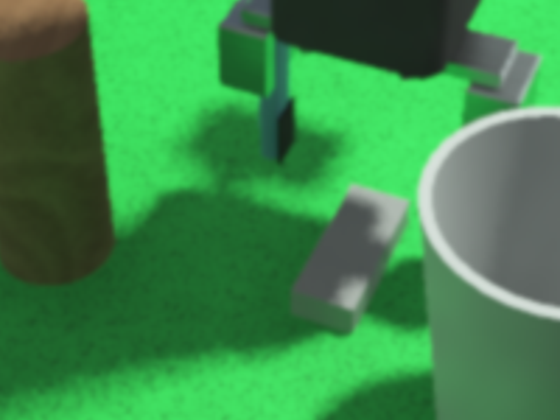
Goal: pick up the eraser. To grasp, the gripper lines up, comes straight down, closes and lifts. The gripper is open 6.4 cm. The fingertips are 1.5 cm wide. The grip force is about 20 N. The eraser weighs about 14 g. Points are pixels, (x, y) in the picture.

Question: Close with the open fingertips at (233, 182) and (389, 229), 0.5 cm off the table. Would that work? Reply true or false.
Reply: false
